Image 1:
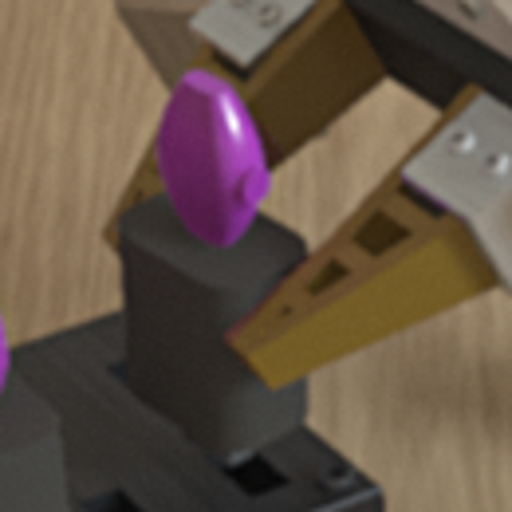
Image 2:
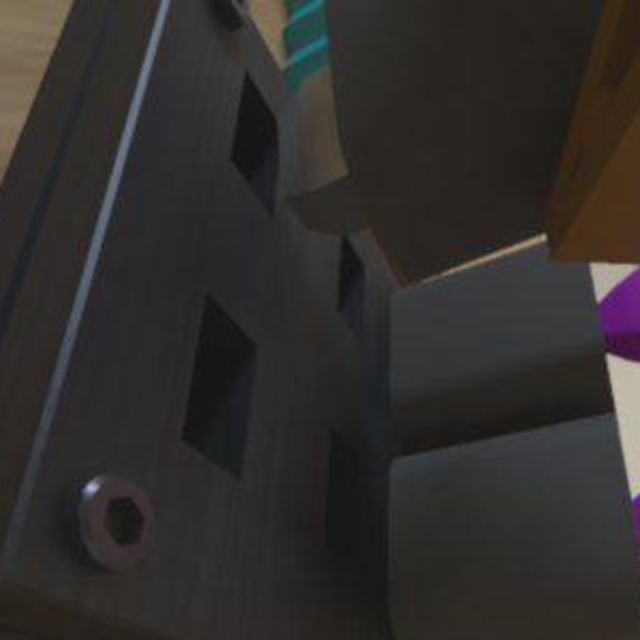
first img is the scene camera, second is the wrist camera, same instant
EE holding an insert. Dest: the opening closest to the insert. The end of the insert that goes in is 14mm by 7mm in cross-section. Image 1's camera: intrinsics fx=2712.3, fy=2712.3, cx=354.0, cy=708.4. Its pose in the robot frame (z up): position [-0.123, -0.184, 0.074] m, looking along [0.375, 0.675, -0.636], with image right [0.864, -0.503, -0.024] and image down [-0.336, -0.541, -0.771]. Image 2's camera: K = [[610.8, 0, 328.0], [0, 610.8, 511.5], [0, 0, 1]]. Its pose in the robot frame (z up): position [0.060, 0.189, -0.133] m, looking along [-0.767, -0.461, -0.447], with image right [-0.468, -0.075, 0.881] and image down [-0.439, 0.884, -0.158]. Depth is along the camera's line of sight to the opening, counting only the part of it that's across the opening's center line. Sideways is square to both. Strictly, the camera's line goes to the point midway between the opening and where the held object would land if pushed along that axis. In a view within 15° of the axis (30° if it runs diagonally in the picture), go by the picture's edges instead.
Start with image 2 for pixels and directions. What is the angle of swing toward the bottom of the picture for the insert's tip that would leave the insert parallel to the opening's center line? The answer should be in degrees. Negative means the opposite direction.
-1.4
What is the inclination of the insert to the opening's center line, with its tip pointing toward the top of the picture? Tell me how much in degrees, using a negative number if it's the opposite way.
-1.4
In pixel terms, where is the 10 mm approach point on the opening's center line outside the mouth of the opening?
(343, 99)
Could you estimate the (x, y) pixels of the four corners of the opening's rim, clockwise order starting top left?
(245, 67), (283, 130), (272, 219), (229, 158)
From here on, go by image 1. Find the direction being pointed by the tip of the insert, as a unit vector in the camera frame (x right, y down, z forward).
[0.00, 0.74, 0.67]
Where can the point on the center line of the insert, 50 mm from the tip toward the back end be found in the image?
(209, 159)
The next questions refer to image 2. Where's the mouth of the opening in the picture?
(259, 143)
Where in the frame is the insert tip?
(293, 175)
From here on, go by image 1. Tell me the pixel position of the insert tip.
(219, 445)
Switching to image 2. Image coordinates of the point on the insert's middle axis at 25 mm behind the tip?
(541, 49)
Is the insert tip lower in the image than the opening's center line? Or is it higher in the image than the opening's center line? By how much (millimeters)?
Lower, 4.0 mm
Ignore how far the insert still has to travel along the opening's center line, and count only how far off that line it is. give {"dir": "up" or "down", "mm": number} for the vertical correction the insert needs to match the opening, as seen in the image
{"dir": "up", "mm": 4.0}
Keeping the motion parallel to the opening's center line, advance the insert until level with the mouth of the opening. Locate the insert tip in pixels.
(268, 187)
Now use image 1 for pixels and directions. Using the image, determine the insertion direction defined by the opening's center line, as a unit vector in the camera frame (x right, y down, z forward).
[0.02, 0.77, 0.64]
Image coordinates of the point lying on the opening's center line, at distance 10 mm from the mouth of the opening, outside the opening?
(244, 414)
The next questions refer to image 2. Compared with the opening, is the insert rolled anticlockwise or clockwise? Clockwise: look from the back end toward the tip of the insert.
Anticlockwise
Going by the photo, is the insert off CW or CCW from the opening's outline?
It's off 10.0° CCW.
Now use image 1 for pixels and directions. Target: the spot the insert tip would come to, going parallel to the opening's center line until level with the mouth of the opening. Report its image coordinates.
(220, 462)
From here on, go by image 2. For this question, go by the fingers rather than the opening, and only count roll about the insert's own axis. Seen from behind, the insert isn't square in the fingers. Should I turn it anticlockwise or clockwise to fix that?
clockwise
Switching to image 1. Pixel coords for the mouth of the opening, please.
(247, 469)
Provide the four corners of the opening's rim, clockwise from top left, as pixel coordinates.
(202, 455), (243, 439), (293, 482), (251, 499)
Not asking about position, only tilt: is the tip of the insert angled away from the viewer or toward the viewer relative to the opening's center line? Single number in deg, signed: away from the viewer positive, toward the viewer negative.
+2.4
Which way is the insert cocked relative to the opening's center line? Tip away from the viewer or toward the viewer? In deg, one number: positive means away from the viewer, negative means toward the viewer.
+2.4
